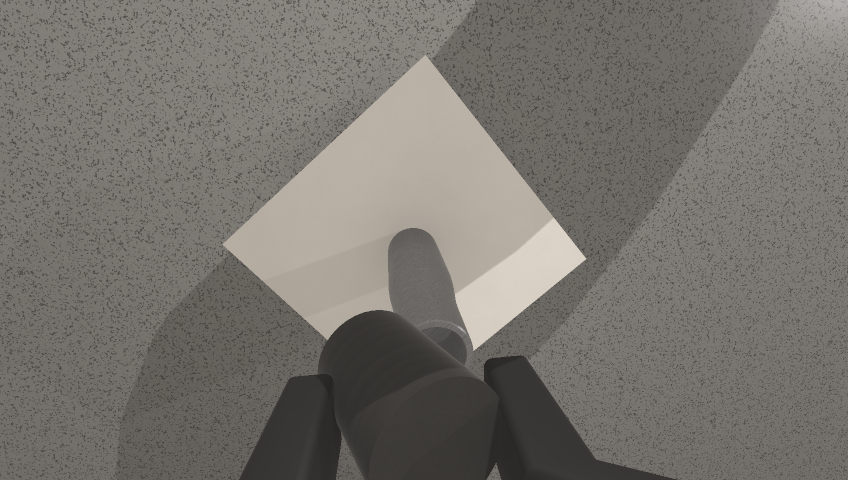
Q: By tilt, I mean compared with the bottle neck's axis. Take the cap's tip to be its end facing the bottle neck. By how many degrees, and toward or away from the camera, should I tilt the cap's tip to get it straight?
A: 3 degrees, toward the camera.

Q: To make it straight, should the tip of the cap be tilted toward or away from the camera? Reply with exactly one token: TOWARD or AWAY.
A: TOWARD

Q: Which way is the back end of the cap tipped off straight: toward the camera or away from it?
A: The back end is tipped toward the camera.

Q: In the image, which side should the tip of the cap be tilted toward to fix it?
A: Right

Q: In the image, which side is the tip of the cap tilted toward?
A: Left

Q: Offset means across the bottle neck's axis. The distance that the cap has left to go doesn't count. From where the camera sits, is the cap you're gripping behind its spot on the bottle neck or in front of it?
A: In front

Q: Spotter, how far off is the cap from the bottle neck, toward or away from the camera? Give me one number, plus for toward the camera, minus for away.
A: +3.7 mm

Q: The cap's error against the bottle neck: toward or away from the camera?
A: Toward

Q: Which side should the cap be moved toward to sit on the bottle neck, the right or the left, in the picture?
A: right

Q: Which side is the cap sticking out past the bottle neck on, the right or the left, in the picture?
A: left
